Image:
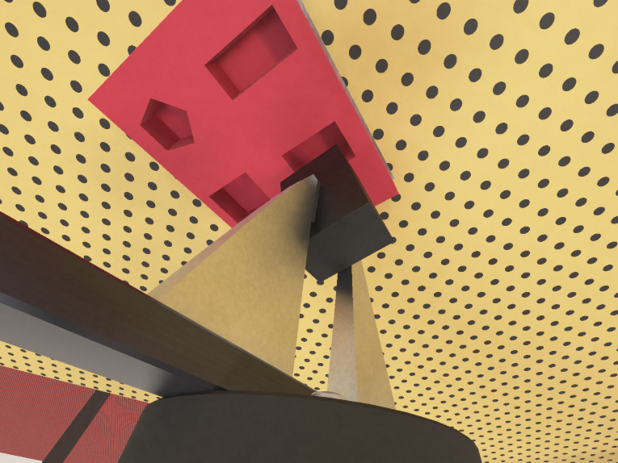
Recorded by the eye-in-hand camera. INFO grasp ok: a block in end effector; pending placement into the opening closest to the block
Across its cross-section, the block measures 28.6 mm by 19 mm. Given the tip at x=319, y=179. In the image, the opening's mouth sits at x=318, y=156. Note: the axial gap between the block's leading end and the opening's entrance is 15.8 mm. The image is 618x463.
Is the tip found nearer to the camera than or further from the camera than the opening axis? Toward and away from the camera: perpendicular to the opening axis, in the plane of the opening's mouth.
further
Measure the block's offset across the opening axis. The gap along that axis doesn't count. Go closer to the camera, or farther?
Closer.
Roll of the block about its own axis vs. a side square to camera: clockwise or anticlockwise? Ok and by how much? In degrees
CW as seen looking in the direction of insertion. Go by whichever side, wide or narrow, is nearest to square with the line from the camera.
anticlockwise, 17 deg
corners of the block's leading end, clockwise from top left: x=280, y=182, x=336, y=143, x=358, y=177, x=305, y=210
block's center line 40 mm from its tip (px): x=339, y=239
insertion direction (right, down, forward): [-0.02, -0.63, 0.78]
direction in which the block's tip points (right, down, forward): [-0.16, -0.61, 0.77]
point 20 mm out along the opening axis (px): x=319, y=176
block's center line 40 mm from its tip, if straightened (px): x=322, y=241
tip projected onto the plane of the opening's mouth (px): x=319, y=163
